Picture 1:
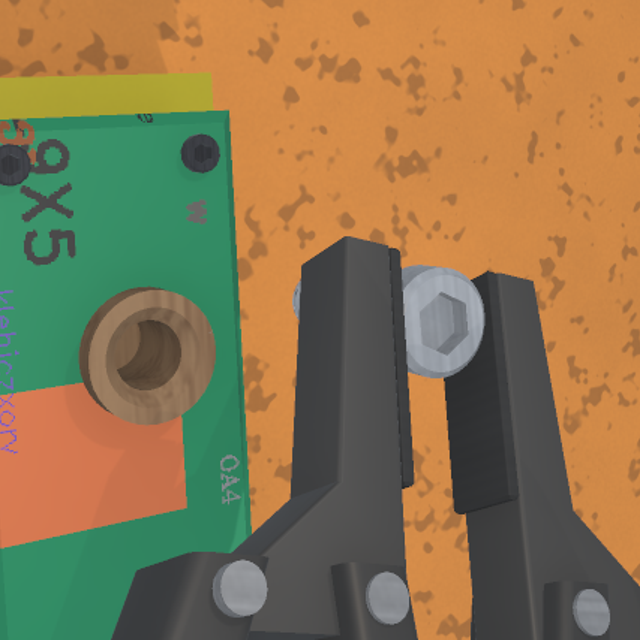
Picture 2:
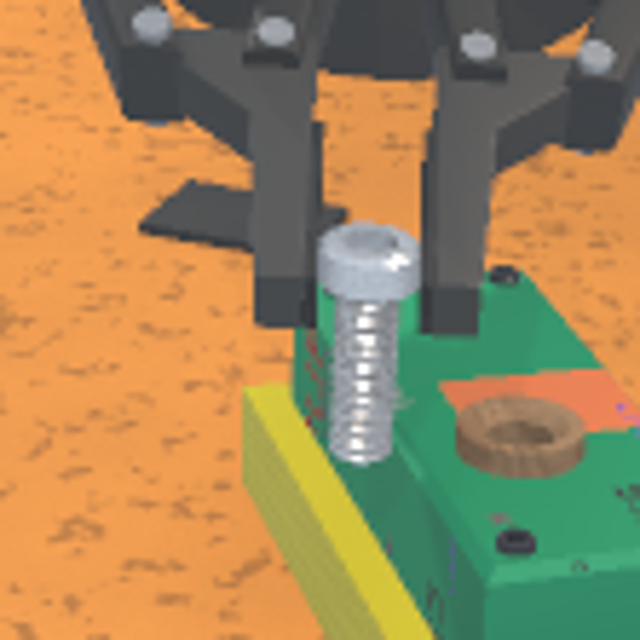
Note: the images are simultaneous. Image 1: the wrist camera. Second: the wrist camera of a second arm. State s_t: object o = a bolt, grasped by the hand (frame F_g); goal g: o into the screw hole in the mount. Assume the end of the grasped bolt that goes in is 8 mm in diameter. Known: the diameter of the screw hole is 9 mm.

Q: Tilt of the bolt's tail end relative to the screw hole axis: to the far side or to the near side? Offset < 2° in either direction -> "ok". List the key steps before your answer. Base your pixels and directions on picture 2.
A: Tip at (360, 449)
20 mm back along its center line: (367, 306)
If it were straight, that would be at (365, 305)
The difference has a component of 1.2 px to the near side
At about 3.37 px/mm, that's 1.2 / 3.37 = 0.4 mm
Its tail end leans asin(0.4 / 20) = 1° that way, so its tip points to the far side
Answer: ok
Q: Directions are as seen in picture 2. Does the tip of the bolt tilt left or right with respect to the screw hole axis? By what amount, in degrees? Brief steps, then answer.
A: Tip at (360, 449)
20 mm back along its center line: (367, 306)
If it were straight, that would be at (365, 305)
The difference has a component of 2.6 px right
At about 8.3 px/mm, that's 2.6 / 8.3 = 0.3 mm
Its tail end leans asin(0.3 / 20) = 1° that way, so its tip points left
Answer: Left, 1°
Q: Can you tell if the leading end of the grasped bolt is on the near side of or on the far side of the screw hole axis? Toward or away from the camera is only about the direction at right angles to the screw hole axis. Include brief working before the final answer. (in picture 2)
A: Picture 2: tip at (360, 449), screw hole at (521, 424)
Picture 1: tip at (317, 299), screw hole at (153, 357)
Let g be the gap along the axis, d the offset away from picture 2's camera, and s the offset to the right in picture 2
s ≈ -20.3 mm
In picture 2 it looks -4.5 mm out along the axis: 0.89 g + 0.45 d + 0.01 s = -4.5
In picture 1 it looks -15.4 mm across the axis (down is positive): 0.98 d + 0.18 s = -15.4
Solving: g = 1.2 mm, d = -12.0 mm
Answer: Near side
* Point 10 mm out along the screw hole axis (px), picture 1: (185, 370)
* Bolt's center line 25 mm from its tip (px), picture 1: (424, 319)
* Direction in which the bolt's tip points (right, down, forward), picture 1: [-0.46, -0.02, 0.89]
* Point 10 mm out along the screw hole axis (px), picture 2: (525, 355)
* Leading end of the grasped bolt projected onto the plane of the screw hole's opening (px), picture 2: (360, 458)
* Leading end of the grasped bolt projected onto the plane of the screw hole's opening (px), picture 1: (312, 298)
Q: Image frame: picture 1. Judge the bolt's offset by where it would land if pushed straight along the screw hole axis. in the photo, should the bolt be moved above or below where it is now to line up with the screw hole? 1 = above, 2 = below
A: 2
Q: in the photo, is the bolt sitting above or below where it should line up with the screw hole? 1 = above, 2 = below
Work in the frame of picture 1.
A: 1
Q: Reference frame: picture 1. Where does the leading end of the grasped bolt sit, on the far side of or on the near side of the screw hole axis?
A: Far side
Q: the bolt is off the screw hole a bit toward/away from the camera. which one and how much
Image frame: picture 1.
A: away, 19.5 mm
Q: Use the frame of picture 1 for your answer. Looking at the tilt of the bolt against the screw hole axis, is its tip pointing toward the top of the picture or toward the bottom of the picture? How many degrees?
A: Down, 1°
